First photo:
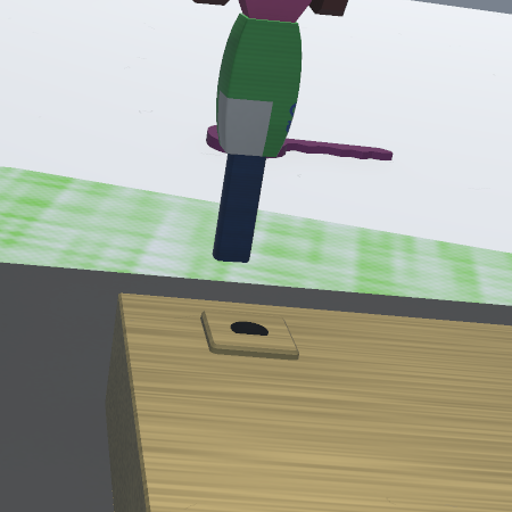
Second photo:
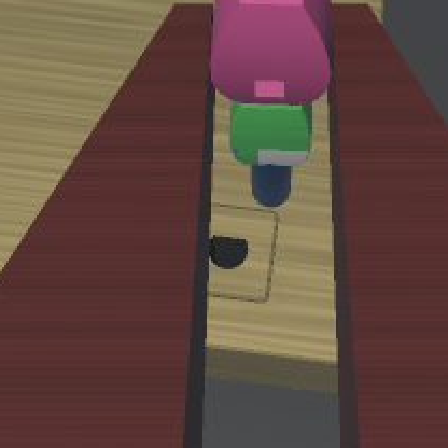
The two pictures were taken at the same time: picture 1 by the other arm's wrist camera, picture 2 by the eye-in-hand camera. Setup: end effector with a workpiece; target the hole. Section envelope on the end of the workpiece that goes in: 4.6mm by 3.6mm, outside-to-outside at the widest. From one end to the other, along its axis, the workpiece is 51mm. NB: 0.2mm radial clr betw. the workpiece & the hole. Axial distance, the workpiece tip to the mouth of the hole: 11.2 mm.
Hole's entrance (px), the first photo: [249, 329]
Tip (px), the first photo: [230, 258]
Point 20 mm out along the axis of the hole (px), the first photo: [273, 182]
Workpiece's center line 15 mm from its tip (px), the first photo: [249, 139]
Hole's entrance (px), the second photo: [228, 249]
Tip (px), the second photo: [271, 189]
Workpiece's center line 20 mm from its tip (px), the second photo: [271, 125]
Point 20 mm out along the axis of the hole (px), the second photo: [224, 194]
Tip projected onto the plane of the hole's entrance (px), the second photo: [270, 219]
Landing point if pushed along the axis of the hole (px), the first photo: [217, 341]

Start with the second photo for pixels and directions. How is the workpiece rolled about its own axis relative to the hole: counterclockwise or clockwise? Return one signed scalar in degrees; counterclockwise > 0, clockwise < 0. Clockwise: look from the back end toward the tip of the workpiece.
5

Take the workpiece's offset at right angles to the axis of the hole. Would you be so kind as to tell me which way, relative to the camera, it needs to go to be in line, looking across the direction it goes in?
Toward the camera

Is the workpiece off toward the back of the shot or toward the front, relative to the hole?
Toward the back

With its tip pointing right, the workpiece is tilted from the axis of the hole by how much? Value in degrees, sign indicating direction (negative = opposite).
0

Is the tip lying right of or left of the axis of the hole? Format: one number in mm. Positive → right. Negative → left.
5.3

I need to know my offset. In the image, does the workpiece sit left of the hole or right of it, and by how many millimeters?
Right of it, 5.3 mm

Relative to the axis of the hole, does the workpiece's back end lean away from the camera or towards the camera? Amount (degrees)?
0°
